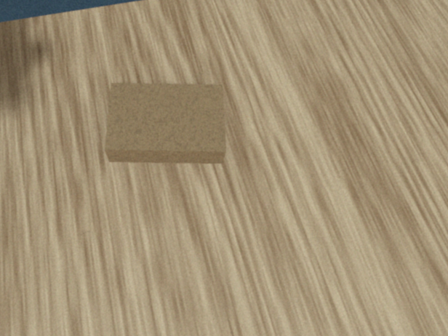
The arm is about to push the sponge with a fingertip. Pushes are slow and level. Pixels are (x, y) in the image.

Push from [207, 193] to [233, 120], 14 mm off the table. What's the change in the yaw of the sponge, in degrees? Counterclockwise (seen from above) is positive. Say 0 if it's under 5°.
32

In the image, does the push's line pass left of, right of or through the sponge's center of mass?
Right of it

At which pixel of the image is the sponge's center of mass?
[166, 123]

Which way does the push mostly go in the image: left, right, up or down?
up
